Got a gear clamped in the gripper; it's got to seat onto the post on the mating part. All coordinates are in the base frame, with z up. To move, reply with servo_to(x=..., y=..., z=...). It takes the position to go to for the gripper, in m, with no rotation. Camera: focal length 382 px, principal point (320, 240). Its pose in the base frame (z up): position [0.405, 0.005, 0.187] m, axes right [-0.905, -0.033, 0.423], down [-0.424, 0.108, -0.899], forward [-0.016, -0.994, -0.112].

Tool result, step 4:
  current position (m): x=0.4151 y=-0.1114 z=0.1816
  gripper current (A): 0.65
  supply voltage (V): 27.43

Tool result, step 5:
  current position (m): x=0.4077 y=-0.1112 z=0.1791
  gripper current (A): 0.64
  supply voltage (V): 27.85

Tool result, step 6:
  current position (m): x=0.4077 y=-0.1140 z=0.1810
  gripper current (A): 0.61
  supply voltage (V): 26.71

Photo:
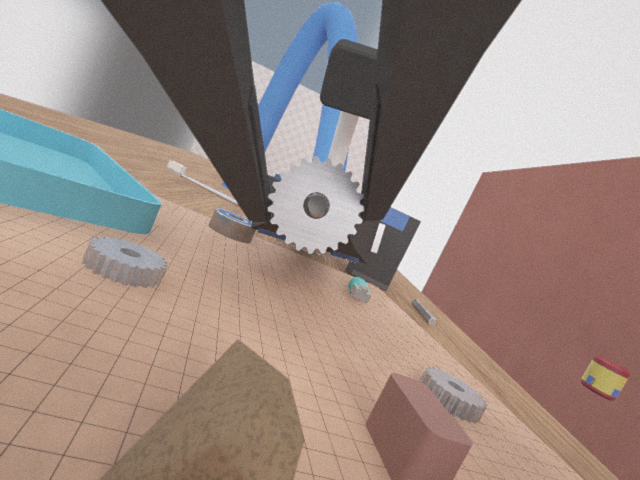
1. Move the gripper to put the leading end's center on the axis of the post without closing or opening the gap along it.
servo_to(x=0.4074, y=-0.1141, z=0.1818)
